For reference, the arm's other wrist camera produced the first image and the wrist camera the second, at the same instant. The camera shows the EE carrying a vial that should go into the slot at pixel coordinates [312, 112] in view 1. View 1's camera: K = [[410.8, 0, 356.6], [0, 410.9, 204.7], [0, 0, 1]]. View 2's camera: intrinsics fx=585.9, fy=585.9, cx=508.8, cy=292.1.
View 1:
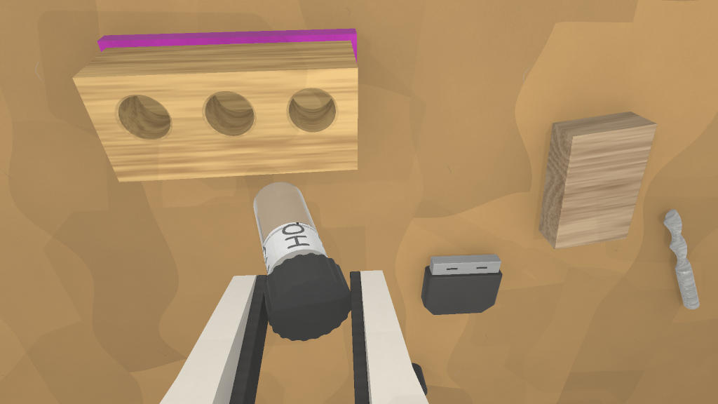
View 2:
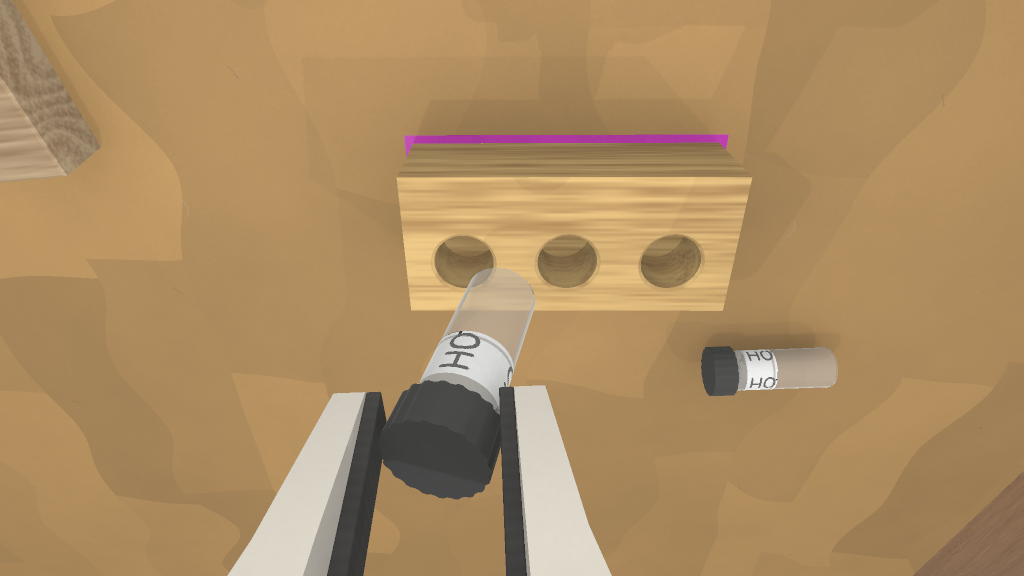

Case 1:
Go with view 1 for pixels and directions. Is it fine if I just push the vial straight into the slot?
No. Tilt the vial's rear end 12° to the left and 6° away from the viewer, pivoting on its leading end. Move the vial 8.7 mm to the right and 11.3 mm toward the viewer. Then slide it straight in.
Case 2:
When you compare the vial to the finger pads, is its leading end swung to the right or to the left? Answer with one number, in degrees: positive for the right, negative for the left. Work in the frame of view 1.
-16
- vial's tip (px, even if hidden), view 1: [278, 201]
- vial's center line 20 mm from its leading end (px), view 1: [292, 248]
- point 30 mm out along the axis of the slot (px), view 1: [313, 167]
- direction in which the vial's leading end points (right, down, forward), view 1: [-0.31, -0.53, 0.78]
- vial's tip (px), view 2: [502, 293]
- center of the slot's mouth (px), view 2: [463, 264]
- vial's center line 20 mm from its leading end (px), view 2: [473, 365]
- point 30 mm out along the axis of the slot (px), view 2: [452, 337]
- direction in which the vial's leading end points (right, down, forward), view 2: [0.23, -0.58, 0.78]
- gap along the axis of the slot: 30.1 mm
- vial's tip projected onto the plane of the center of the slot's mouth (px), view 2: [504, 225]
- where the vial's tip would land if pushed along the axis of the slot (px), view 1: [283, 143]
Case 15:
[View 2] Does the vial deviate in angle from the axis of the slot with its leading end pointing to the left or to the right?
right
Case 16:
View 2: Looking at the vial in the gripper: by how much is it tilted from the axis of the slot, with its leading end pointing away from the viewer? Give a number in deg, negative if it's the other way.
-6
